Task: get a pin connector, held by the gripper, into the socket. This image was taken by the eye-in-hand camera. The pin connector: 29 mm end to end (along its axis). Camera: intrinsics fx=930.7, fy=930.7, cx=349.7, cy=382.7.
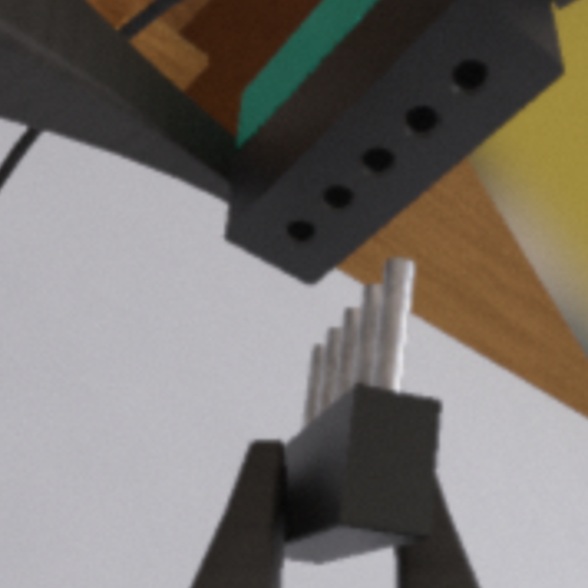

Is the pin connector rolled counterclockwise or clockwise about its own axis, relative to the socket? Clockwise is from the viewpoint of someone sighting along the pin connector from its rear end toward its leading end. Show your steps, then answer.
Across its leading end, its midline runs from (343, 309) to (368, 314)
Matched to the socket, that would run from (346, 307) to (366, 315)
So it's rolled about 22° counterclockwise
So: Counterclockwise

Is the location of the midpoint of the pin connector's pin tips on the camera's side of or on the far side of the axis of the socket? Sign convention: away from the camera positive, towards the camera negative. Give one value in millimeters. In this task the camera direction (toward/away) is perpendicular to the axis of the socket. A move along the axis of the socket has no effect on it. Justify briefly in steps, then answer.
Leading end at (356, 311), socket at (377, 162)
Gap along the axis ≈ 16.5 mm
Pushed straight in, it lands at (357, 215)
Its miss has a component of 53.4 px away from the camera
Scale that way ≈ 5.9 px/mm
Offset = 53.4 / 5.9 = 9.1 mm
So: 9.1

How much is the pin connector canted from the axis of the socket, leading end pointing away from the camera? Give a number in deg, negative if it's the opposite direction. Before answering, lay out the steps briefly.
If it were straight, the pin connector would be seen about 50° from end-on
It's seen about 69° from end-on
Its rear end leans 69 - 50 = 19° away from the camera, so its leading end points towards the camera
So: -19

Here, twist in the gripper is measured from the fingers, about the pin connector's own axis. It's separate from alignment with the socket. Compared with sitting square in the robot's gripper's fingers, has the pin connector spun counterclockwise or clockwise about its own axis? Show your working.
Across its leading end, its midline runs from (343, 309) to (368, 314)
Square in the fingers, that would run from (343, 310) to (368, 312)
So it's rolled about 17° clockwise
So: Clockwise

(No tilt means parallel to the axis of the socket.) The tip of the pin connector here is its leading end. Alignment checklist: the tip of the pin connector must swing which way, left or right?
left

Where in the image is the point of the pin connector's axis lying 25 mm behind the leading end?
(332, 516)

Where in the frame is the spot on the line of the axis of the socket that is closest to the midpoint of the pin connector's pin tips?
(377, 260)

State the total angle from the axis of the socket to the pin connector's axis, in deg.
20°
